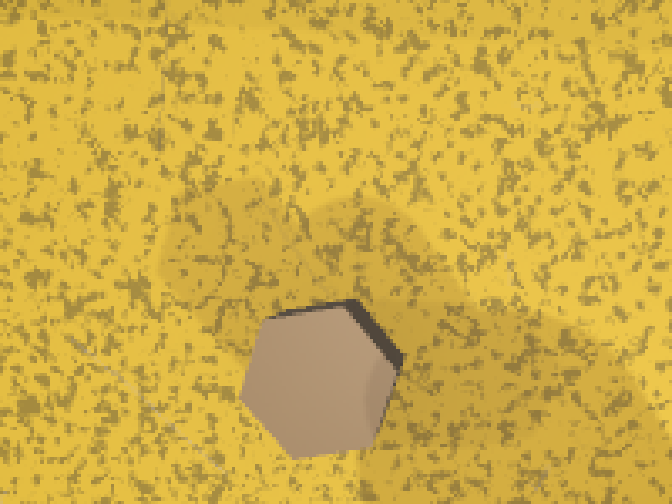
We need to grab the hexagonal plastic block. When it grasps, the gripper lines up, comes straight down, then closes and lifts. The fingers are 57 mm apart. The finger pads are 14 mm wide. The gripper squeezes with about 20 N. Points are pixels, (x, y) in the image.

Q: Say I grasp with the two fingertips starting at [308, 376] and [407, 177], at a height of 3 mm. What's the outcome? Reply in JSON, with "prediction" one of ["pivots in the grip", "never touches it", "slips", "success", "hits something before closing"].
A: {"prediction": "hits something before closing"}
